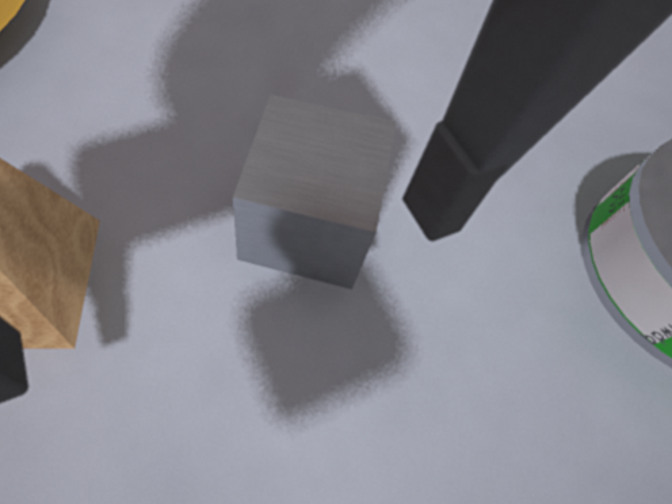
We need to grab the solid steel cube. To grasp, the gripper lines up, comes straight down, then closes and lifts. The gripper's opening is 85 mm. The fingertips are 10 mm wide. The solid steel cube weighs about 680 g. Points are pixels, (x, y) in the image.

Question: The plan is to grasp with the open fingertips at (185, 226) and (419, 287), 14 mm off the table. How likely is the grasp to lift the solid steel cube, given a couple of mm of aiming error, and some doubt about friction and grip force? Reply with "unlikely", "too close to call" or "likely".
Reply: likely
